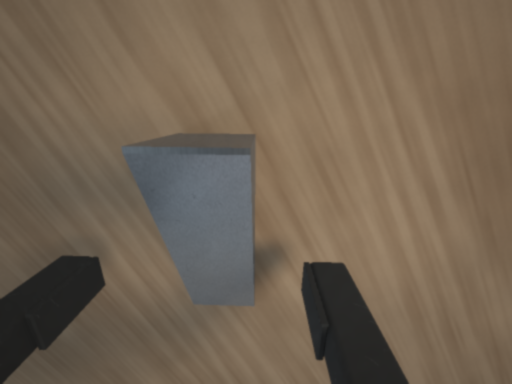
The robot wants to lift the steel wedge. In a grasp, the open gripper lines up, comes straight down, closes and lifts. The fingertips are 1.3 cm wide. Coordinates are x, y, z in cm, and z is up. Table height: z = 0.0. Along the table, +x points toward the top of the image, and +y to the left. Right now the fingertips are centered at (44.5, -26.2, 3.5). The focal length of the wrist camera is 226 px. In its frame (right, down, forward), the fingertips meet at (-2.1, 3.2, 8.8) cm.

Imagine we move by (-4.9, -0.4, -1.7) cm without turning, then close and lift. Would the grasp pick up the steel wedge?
No.
